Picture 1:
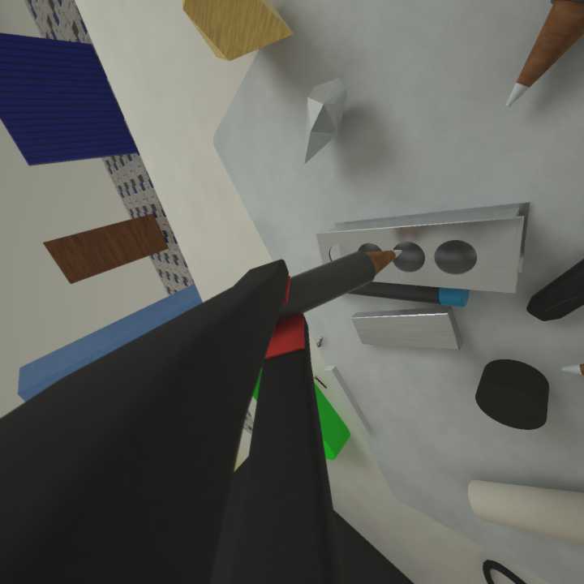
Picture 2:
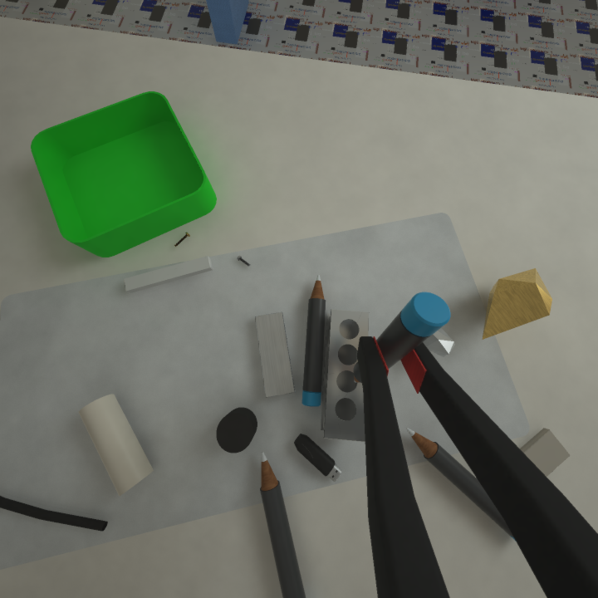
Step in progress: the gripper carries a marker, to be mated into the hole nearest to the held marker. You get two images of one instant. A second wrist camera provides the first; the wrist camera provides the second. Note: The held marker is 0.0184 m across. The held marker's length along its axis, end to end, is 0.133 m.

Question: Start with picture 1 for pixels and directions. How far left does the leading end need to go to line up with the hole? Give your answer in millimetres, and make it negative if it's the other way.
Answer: -3.1
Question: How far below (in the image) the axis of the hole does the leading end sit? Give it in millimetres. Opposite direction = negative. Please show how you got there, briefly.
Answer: Leading end at (400, 251), hole at (407, 257)
Gap along the axis ≈ 5.9 mm
Pushed straight in, it lands at (404, 247)
Its miss has a component of 8.4 px toward the top of the picture
Scale that way ≈ 1.57 px/mm
Offset = 8.4 / 1.57 = 5.4 mm
So: -5.4
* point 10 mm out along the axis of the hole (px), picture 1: (400, 263)
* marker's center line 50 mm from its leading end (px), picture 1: (330, 281)
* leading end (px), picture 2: (355, 381)
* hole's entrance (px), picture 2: (347, 381)
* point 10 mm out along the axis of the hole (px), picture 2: (349, 382)
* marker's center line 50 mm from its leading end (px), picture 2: (373, 363)
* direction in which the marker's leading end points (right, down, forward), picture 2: [-0.08, 0.53, 0.84]
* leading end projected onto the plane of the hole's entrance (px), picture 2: (353, 380)
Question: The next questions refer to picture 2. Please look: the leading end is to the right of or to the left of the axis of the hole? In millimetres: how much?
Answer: right, 6.2 mm
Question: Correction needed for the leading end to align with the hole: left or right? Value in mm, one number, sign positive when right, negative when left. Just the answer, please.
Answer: -6.2
